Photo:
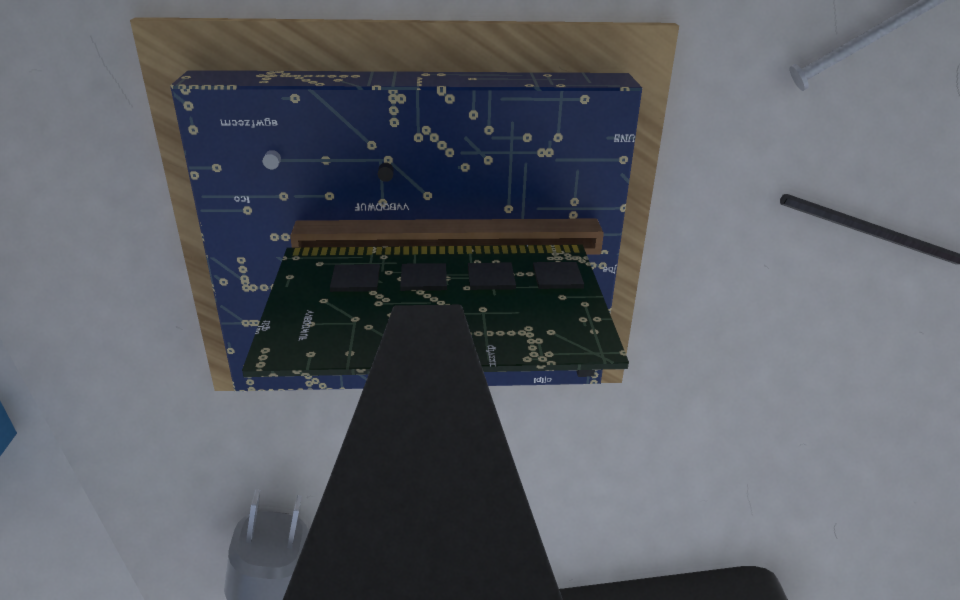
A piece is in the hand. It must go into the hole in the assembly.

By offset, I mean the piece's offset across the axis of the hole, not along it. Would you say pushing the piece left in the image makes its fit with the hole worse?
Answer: Yes

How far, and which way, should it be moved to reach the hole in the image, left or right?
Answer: 2.8 mm right

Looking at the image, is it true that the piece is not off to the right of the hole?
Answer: Yes
